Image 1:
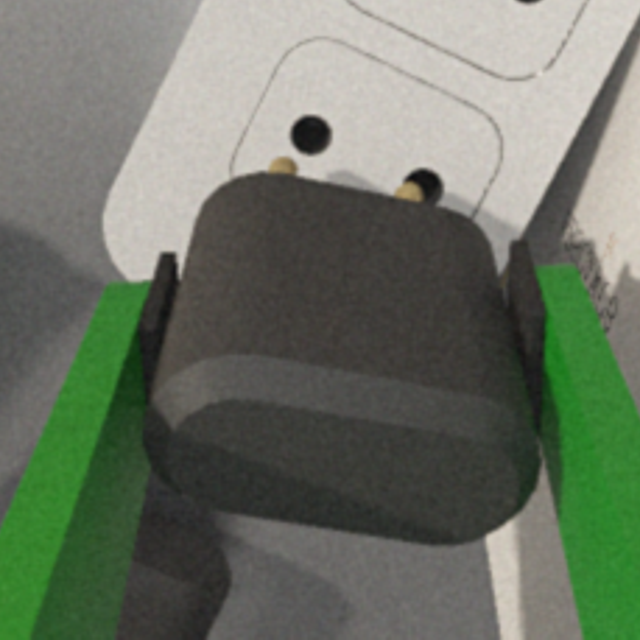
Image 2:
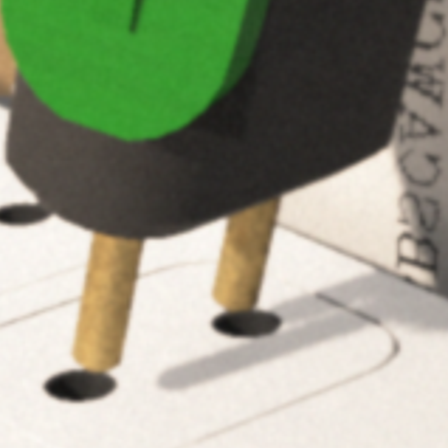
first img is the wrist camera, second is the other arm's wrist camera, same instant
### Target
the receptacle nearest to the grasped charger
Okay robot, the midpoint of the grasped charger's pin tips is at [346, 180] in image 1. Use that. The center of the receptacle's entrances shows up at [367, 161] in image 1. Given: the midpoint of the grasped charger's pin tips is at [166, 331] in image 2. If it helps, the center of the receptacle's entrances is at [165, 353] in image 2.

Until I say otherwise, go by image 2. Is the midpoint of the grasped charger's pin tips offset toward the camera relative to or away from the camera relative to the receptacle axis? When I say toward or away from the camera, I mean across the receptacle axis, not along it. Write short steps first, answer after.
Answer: Image 2: tip at [166, 331], receptacle at [165, 353]
Image 1: tip at [346, 180], receptacle at [367, 161]
Let g be the gap along the axis, d the offset away from image 2's camera, and s the offset to the right in image 2
s ≈ 0.2 mm
In image 2 it looks 1.9 mm out along the axis: 0.9 g + 0.44 d = 1.9
In image 1 it looks -3.0 mm across the axis (right is positive): 0.89 d + 0.46 s = -3.0
Solving: g = 3.8 mm, d = -3.5 mm
Answer: toward

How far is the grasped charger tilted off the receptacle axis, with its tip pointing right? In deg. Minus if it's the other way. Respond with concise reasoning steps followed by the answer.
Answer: Tip at [166, 331]
10 mm back along its center line: [187, 229]
If it were straight, that would be at [164, 225]
The difference has a component of 23.4 px right
At about 11.79 px/mm, that's 23.4 / 11.79 = 2.0 mm
Its back end leans asin(2.0 / 10) = 12° that way, so its tip points left
Answer: -12

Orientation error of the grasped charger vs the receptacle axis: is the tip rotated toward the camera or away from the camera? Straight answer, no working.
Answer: away

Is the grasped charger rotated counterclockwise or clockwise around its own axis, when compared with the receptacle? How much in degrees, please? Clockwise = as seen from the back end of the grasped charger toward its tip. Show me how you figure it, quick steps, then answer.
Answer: Across its tip, its midline runs from [148, 321] to [185, 341]
Matched to the receptacle, that would run from [152, 320] to [181, 342]
So it's rolled about 11° counterclockwise
Answer: counterclockwise, 11°

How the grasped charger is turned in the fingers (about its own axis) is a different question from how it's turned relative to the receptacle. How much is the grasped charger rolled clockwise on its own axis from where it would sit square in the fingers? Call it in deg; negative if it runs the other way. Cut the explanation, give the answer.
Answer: 16

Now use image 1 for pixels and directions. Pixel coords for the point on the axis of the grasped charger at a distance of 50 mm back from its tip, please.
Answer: [346, 433]

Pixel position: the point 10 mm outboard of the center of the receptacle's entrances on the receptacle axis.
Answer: [366, 183]

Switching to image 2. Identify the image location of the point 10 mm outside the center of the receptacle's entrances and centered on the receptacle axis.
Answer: [162, 250]

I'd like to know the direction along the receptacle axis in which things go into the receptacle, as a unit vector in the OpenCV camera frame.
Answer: [0.05, 0.88, 0.47]

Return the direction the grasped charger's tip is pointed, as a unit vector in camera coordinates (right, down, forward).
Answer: [-0.14, 0.84, 0.53]

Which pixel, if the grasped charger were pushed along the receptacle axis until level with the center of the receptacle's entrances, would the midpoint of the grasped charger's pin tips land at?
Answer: [167, 370]

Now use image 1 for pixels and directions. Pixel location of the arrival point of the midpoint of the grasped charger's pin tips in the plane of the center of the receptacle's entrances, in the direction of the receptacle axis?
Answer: [347, 172]
